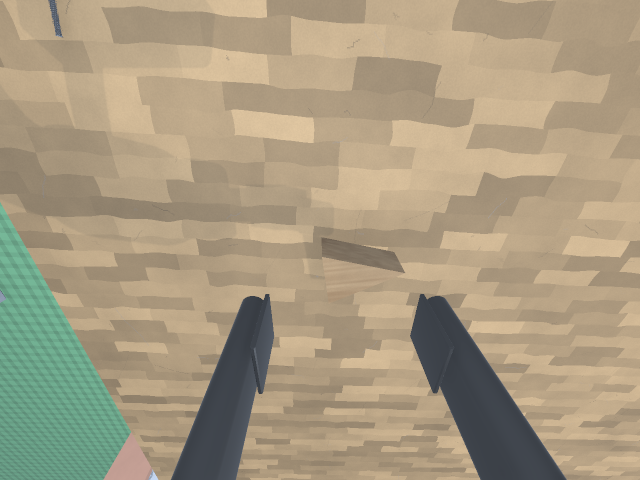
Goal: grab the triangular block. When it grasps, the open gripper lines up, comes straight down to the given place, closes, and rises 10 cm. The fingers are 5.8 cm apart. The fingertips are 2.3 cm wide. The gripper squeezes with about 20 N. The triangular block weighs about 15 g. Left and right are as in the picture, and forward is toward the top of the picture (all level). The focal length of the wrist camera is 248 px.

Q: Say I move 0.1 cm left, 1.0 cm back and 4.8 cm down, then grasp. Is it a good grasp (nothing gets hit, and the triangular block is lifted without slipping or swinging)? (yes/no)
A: no

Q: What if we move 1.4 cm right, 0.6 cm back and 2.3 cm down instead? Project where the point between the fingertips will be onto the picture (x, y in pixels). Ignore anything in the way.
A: (366, 290)

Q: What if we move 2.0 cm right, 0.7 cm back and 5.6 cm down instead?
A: (366, 257)

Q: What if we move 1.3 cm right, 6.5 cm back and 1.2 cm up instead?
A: (366, 432)

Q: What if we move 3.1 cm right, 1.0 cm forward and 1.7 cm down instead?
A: (409, 271)

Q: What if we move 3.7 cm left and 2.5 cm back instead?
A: (260, 357)

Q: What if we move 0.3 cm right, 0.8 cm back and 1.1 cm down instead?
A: (346, 311)

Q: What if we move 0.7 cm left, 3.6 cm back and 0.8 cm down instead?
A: (324, 358)

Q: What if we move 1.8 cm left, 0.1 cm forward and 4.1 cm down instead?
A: (304, 260)
